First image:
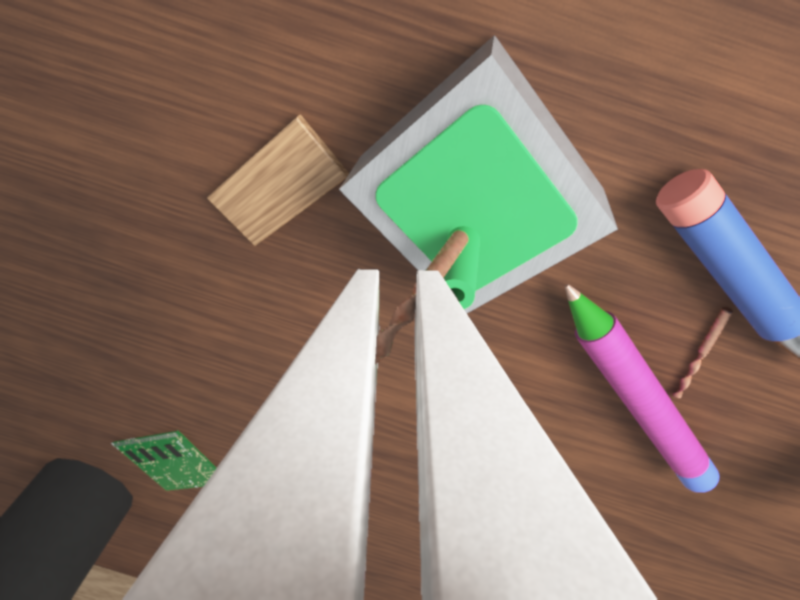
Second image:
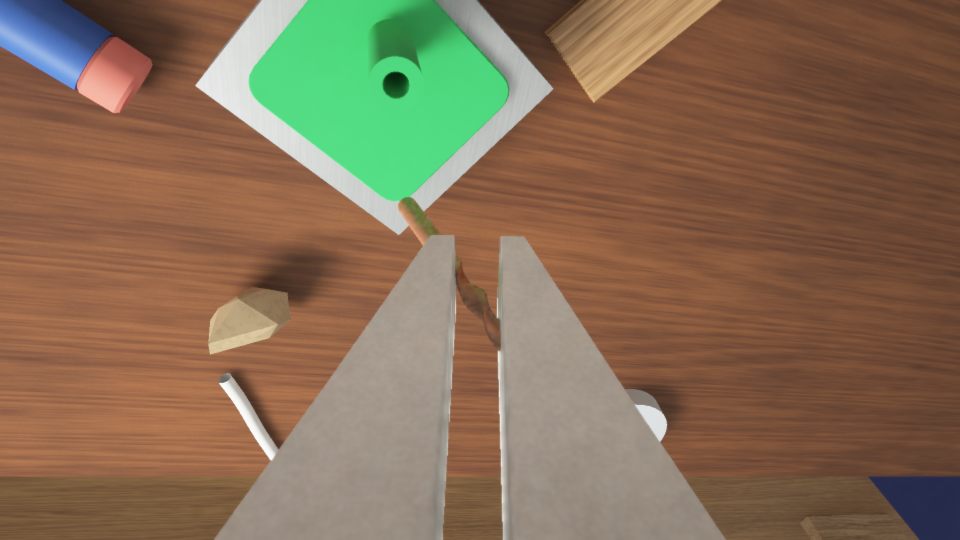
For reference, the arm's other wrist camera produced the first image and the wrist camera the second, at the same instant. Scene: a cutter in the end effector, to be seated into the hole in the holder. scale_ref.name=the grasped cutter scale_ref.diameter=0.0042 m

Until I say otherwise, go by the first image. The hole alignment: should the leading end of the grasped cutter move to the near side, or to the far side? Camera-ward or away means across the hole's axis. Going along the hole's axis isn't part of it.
far side

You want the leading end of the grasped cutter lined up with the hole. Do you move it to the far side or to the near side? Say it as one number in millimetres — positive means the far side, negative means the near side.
+24

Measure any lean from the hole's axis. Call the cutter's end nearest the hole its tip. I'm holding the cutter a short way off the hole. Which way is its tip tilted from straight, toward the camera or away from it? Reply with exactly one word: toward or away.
toward

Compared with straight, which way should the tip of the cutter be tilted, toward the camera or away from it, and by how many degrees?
Away from the camera, 2°

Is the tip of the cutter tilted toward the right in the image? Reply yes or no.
yes

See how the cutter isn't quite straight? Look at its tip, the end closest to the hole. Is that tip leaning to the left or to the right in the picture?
Right
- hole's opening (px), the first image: (455, 295)
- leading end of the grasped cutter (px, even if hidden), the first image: (460, 237)
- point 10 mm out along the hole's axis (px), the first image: (452, 316)
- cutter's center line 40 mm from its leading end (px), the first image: (389, 335)
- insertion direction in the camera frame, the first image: [0.18, -0.61, 0.78]
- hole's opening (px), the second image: (396, 85)
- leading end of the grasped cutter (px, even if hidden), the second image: (406, 204)
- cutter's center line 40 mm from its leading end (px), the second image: (484, 311)
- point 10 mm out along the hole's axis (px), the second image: (399, 102)
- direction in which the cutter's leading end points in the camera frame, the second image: [-0.42, -0.53, 0.73]
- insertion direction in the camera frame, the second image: [-0.17, -0.59, 0.79]
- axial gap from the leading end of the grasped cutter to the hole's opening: 7 mm
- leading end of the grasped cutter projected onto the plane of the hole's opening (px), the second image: (404, 189)
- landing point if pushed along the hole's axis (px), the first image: (463, 223)
